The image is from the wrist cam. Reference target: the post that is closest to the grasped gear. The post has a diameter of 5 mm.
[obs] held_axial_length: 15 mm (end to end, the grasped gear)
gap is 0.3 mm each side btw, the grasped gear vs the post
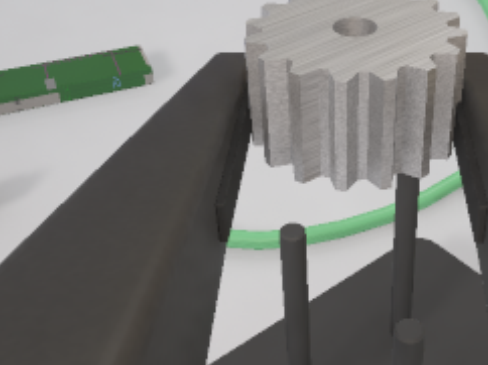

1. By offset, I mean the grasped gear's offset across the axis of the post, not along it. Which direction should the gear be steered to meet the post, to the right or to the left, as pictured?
It should be steered to the right.
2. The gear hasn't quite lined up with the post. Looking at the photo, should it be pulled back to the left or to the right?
It should be pulled back to the right.
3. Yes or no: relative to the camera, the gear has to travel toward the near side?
Yes
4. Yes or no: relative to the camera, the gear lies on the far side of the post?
Yes
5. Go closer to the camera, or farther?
Closer.
